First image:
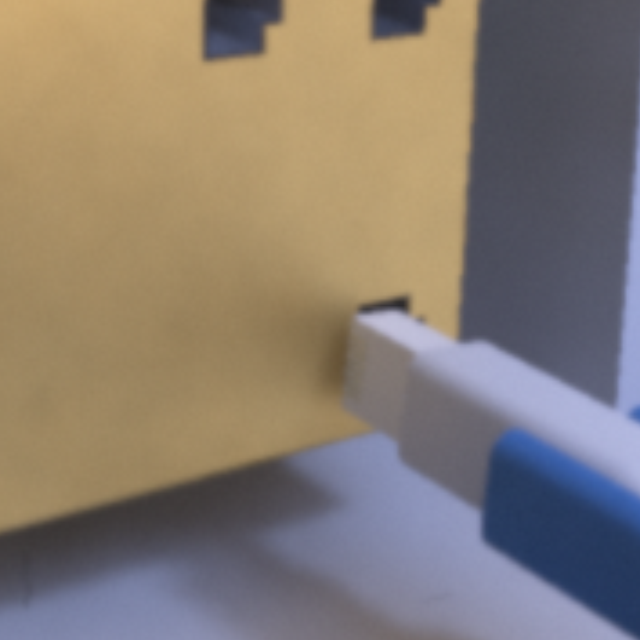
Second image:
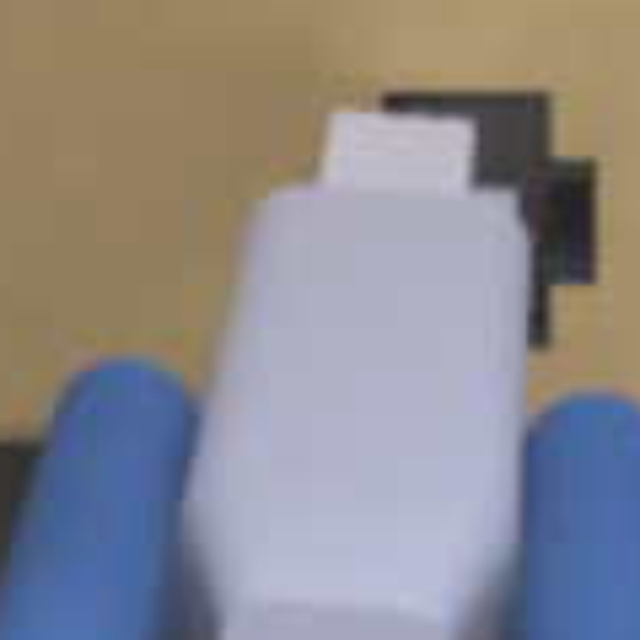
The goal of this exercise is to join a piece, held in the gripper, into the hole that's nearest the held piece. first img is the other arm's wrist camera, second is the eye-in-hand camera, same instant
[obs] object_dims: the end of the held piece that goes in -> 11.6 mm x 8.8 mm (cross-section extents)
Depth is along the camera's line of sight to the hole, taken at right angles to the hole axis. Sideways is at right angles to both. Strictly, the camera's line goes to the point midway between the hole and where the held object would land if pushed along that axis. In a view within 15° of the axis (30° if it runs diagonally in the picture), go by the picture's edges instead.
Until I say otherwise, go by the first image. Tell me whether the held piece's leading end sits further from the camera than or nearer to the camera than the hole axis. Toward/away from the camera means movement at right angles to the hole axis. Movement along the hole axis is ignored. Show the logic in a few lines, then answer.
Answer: The first image: tip at [368, 358], hole at [382, 349]
The second image: tip at [396, 230], hole at [468, 222]
Let g be the gap along the axis, d the offset away from the first image's camera, and s the offset downward in the first image
s ≈ 1.7 mm
In the first image it looks -0.9 mm out along the axis: 0.67 g + 0.75 d = -0.9
In the second image it looks -3.3 mm across the axis (right is positive): 0.87 d - 0.49 s = -3.3
Solving: g = 1.8 mm, d = -2.8 mm
Answer: nearer
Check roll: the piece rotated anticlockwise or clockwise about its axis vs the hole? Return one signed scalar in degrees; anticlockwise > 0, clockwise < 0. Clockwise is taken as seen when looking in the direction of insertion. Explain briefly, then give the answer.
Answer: Across its tip, its midline runs from [362, 403] to [373, 312]
Matched to the hole, that would run from [366, 403] to [370, 313]
So it's rolled about 5° clockwise
Answer: -5
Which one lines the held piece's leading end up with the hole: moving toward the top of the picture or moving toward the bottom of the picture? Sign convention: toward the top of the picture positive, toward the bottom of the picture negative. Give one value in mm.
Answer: 1.7
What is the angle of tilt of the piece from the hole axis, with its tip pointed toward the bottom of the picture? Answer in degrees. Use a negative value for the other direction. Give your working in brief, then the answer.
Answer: Tip at [368, 358]
20 mm back along its center line: [469, 416]
If it were straight, that would be at [469, 416]
The difference has a component of 0.0 px toward the top of the picture
At about 8.96 px/mm, that's 0.0 / 8.96 = 0.0 mm
Its back end leans asin(0.0 / 20) = 0° that way
Answer: 0
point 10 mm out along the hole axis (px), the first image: [430, 377]
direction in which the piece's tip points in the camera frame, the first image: [-0.65, -0.23, 0.73]
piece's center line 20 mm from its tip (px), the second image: [377, 377]
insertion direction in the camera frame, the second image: [-0.04, -0.35, 0.94]
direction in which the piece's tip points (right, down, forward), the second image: [-0.04, -0.35, 0.94]
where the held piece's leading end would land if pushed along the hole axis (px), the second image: [398, 218]
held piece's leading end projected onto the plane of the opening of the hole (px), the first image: [359, 353]
